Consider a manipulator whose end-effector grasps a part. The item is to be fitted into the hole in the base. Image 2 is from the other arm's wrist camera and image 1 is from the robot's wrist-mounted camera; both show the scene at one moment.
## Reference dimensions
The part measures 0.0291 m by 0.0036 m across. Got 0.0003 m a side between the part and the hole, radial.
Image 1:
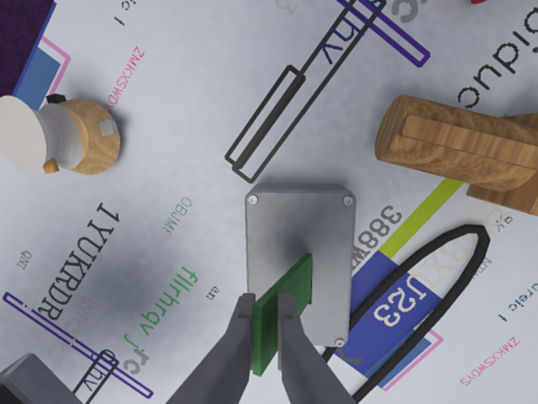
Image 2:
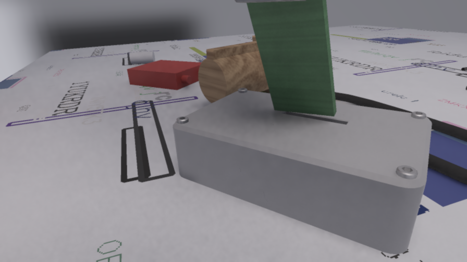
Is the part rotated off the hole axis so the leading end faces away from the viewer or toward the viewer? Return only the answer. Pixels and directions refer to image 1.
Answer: away

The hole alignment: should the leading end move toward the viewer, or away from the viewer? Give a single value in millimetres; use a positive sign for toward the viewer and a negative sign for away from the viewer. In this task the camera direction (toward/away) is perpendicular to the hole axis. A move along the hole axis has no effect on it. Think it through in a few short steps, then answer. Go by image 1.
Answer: Image 1: leading end at (308, 276), hole at (308, 282)
Image 2: leading end at (303, 111), hole at (314, 116)
Let g be the gap along the axis, d the offset away from image 1's camera, and s the offset to the right in image 1
s ≈ 0.4 mm
In image 1 it looks -3.3 mm out along the axis: 0.48 g + 0.88 d = -3.3
In image 2 it looks 2.4 mm out along the axis: 0.93 g - 0.07 d + 0.36 s = 2.4
Solving: g = 2.1 mm, d = -4.9 mm
Answer: -4.9

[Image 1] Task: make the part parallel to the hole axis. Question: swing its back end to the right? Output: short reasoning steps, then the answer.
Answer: Leading end at (308, 276)
50 mm back along its center line: (274, 319)
If it were straight, that would be at (314, 333)
The difference has a component of 39.2 px to the left
At about 2.34 px/mm, that's 39.2 / 2.34 = 16.8 mm
Its back end leans asin(16.8 / 50) = 20° that way, so its leading end points to the right
Answer: yes

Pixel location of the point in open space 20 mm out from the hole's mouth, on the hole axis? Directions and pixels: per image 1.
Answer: (310, 300)

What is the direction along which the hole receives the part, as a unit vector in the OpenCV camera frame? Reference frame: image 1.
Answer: [0.09, -0.21, 0.97]

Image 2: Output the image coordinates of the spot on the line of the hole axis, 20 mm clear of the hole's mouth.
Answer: (317, 74)

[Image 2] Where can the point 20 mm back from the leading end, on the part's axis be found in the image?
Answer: (297, 74)

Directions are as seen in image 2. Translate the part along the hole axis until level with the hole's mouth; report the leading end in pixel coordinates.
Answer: (303, 115)

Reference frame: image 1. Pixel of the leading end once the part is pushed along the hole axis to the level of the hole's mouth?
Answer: (308, 274)

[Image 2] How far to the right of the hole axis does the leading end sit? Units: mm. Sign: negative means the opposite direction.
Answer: -4.7

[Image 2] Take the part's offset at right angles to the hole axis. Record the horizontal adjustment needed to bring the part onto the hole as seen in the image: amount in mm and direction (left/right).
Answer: 4.7 mm right
